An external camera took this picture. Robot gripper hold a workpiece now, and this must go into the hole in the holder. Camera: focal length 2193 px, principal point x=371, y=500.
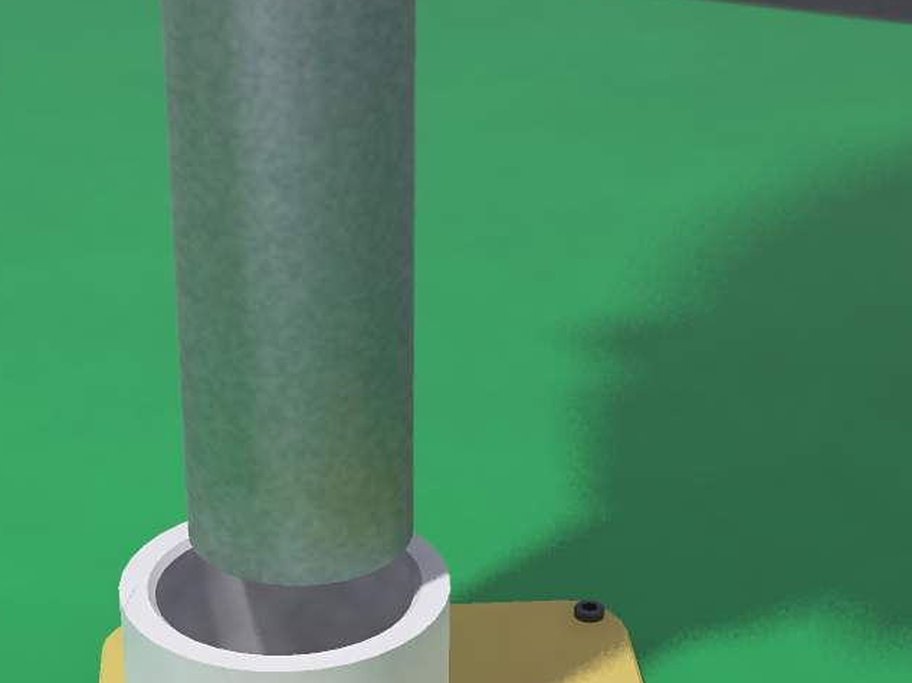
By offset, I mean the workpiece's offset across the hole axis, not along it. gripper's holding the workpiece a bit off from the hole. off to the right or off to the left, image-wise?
to the right

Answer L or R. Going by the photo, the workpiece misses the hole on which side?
R

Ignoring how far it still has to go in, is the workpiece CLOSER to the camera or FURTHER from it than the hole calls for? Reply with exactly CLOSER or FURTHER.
FURTHER

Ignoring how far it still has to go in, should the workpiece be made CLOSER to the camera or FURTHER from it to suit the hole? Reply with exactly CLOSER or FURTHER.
CLOSER
